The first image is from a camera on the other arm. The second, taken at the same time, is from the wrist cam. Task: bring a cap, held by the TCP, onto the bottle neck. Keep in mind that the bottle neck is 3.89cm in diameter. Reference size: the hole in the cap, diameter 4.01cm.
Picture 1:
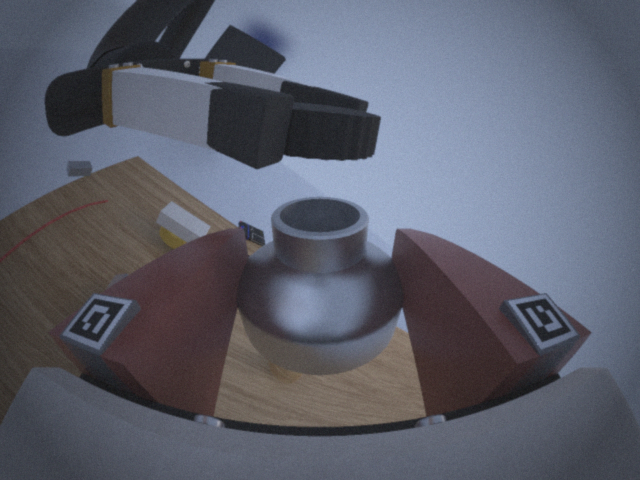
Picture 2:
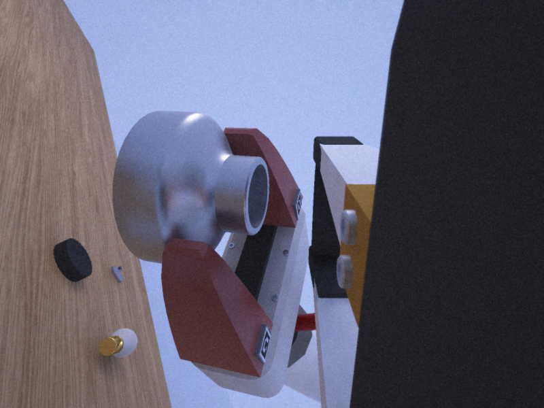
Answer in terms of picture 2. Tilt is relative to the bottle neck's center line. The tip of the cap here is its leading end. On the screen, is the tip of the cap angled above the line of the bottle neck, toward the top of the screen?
No
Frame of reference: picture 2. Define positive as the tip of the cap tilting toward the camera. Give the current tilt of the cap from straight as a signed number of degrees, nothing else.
6
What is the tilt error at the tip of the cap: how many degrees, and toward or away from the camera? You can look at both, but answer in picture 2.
6° toward the camera
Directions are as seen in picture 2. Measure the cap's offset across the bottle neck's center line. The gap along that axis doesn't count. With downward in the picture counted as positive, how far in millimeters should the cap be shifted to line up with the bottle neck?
-3 mm
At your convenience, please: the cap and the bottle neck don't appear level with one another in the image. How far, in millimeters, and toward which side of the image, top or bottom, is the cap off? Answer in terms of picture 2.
Toward the bottom, 3 mm
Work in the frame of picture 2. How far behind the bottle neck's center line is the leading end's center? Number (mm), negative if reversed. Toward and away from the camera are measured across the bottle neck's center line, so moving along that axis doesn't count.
-1
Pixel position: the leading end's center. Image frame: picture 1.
[311, 143]
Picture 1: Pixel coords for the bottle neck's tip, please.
[320, 213]
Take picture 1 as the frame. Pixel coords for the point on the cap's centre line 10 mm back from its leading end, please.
[314, 115]
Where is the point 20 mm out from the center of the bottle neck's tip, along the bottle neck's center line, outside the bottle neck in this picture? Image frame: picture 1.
[320, 163]
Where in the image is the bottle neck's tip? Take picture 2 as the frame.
[258, 196]
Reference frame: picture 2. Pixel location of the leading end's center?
[313, 208]
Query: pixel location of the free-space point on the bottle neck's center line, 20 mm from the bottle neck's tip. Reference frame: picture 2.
[298, 200]
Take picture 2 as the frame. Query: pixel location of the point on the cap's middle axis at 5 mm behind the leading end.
[324, 208]
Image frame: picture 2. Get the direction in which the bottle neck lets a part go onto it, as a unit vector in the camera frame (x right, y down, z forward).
[-0.96, -0.10, 0.25]
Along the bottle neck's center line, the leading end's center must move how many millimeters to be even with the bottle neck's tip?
28 mm
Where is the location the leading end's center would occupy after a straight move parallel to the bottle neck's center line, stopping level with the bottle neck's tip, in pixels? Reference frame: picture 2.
[257, 202]
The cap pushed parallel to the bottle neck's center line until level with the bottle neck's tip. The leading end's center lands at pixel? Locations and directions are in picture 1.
[312, 214]
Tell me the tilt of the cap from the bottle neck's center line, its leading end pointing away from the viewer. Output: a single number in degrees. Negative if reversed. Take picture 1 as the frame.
3
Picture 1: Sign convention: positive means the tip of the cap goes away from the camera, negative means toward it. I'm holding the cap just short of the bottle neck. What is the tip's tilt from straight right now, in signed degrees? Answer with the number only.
3
